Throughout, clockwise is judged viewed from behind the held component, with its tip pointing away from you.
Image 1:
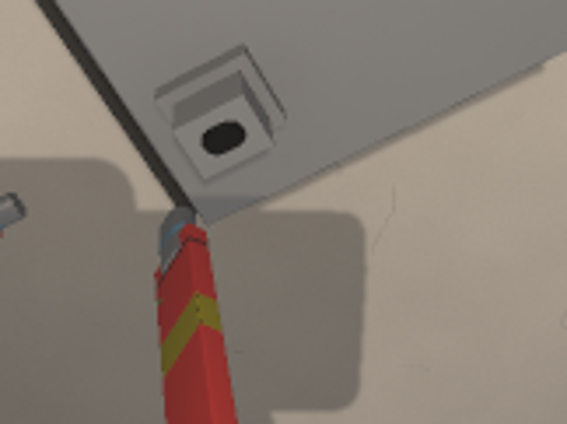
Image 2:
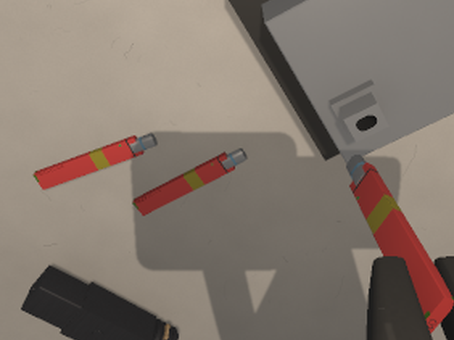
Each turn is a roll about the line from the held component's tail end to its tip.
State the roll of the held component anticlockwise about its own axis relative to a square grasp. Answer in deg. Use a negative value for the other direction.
-29.7
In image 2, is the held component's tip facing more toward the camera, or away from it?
Away
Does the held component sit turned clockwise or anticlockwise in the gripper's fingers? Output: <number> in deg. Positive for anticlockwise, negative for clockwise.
-29.7
